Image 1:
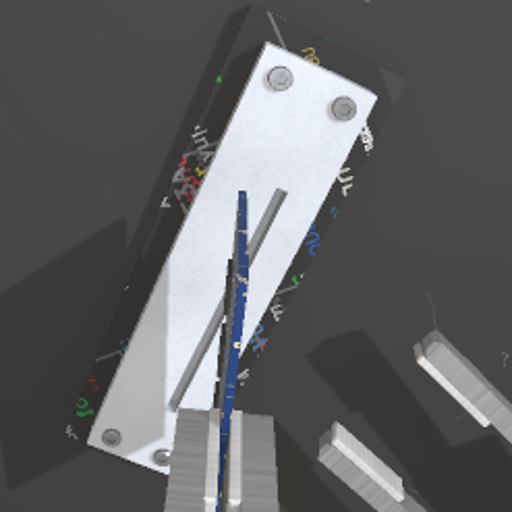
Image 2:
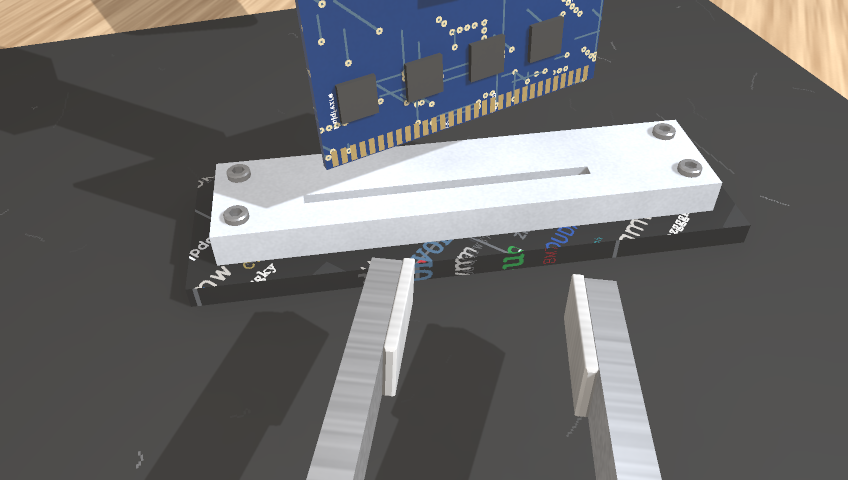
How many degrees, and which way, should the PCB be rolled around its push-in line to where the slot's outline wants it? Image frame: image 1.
19° clockwise.
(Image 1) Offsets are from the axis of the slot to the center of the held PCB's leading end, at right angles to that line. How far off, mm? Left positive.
-1.6 mm
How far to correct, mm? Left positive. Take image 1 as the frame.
1.6 mm
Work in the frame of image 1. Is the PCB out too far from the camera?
No
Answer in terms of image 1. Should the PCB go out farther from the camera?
Yes
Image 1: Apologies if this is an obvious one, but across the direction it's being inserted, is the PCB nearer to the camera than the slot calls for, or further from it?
nearer
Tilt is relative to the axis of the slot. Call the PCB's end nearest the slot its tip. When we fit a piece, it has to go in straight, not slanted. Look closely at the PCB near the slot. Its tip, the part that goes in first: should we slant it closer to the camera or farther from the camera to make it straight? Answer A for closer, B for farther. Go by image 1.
B
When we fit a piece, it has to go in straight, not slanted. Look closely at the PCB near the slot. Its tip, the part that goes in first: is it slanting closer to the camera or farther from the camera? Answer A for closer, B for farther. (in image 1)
A
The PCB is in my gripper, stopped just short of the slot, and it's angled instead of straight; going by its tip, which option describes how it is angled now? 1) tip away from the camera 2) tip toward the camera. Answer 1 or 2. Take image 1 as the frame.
2
